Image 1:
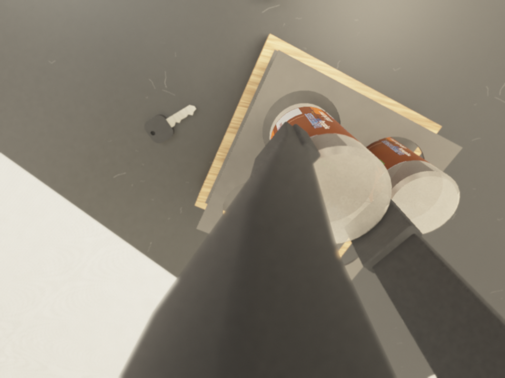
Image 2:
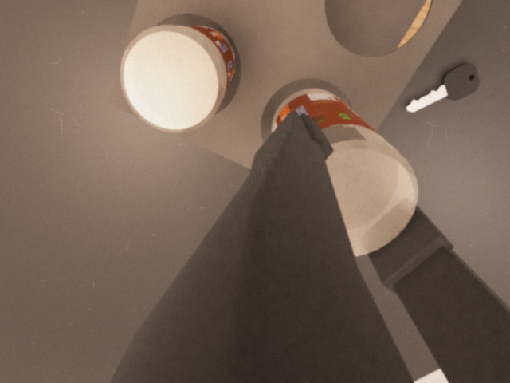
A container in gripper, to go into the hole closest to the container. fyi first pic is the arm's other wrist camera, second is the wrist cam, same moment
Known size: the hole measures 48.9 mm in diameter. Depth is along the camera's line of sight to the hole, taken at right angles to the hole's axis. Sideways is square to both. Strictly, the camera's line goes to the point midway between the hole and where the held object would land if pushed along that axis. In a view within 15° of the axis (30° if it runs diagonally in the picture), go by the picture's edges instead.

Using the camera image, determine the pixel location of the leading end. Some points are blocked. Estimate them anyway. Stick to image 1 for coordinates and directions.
[301, 135]
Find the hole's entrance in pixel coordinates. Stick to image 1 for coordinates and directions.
[301, 131]
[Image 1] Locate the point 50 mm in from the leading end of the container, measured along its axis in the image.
[316, 165]
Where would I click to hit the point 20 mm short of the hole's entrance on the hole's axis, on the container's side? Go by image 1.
[306, 140]
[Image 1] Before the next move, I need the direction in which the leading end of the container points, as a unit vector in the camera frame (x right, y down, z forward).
[0.01, -0.44, 0.90]
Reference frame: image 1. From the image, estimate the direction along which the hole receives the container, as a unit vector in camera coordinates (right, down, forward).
[0.01, -0.44, 0.90]
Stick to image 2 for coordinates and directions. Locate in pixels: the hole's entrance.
[306, 126]
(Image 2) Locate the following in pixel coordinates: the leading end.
[309, 127]
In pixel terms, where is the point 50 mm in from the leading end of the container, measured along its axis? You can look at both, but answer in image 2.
[328, 162]
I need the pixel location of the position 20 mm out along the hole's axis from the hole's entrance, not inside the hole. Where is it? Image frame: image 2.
[312, 137]
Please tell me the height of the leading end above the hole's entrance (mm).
5.3 mm
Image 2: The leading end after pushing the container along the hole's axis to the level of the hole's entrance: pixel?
[308, 124]
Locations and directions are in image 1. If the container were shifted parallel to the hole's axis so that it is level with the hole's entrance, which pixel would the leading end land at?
[300, 133]
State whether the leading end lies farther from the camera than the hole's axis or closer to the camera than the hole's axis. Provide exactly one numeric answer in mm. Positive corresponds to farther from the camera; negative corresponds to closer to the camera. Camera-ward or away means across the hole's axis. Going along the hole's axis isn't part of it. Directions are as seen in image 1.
0.7
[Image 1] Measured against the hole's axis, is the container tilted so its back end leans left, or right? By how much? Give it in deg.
0°
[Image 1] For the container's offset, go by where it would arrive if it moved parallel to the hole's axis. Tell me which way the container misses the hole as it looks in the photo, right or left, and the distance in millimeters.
Left, 1.2 millimeters
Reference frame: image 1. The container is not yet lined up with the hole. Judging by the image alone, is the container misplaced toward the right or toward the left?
Toward the left
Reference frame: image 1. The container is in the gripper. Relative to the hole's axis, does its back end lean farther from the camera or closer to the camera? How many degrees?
0°
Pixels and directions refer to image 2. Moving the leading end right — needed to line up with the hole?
no
